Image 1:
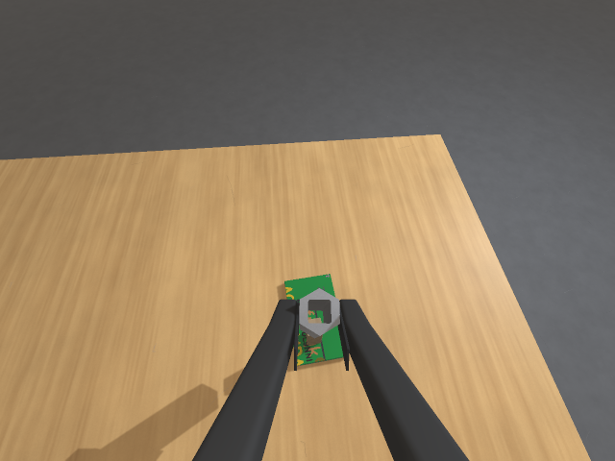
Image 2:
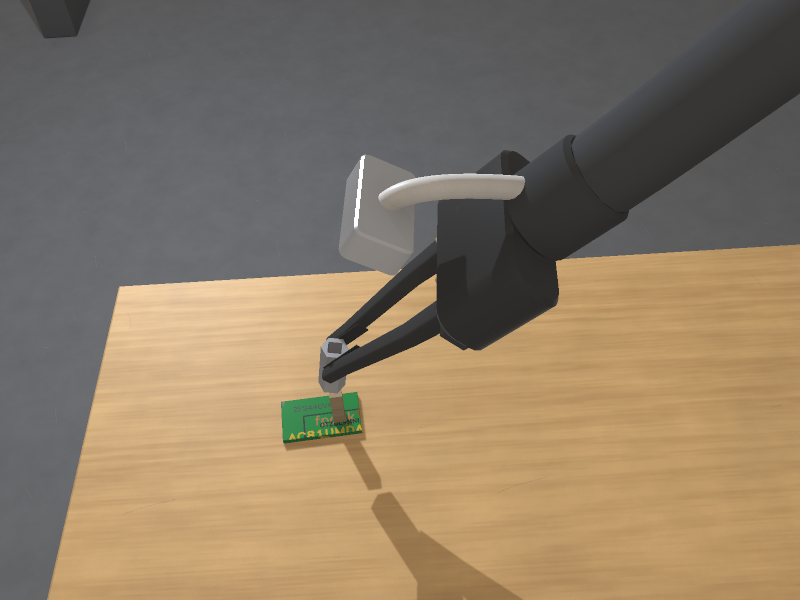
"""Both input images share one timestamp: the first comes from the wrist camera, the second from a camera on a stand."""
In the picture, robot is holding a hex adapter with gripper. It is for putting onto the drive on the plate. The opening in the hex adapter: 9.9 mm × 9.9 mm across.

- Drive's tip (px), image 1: (314, 326)
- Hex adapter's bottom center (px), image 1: (314, 319)
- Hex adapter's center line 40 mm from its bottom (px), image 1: (319, 311)
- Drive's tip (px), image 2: (335, 392)
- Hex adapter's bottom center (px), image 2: (331, 383)
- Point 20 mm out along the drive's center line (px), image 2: (332, 376)
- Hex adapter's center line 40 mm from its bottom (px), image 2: (334, 349)
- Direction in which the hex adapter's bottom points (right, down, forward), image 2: [-0.10, 0.67, 0.73]
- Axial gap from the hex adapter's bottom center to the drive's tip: 11.0 mm
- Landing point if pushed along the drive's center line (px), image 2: (333, 392)
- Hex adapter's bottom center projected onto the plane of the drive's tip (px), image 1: (314, 324)
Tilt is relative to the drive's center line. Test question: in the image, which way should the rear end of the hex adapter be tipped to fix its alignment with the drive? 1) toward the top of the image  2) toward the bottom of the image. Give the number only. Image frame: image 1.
1
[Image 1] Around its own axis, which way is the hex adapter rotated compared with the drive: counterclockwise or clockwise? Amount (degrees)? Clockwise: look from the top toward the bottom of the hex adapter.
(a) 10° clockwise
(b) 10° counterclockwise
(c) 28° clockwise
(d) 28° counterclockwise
a
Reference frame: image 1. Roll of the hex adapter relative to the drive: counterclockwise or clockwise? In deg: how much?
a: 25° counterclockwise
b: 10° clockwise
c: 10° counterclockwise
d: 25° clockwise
b
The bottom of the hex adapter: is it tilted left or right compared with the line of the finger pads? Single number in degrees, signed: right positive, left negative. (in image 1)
-2
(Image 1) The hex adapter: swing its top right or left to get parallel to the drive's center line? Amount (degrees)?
Left, 2°
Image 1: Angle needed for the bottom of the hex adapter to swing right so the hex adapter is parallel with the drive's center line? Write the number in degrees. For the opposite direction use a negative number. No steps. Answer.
2
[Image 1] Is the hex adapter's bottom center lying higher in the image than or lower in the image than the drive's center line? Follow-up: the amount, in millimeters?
Higher, 1.5 mm
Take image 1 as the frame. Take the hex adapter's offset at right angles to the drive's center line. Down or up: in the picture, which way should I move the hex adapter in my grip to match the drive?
down
